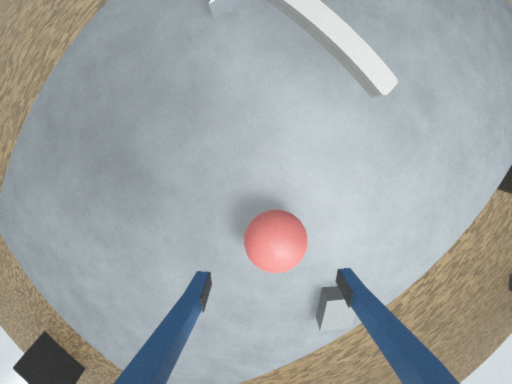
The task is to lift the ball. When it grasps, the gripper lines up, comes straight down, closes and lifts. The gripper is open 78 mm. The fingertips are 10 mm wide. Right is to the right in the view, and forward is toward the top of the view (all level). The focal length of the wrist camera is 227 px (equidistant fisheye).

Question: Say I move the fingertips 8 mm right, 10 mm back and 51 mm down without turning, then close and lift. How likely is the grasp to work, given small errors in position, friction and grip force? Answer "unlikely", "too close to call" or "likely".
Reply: likely
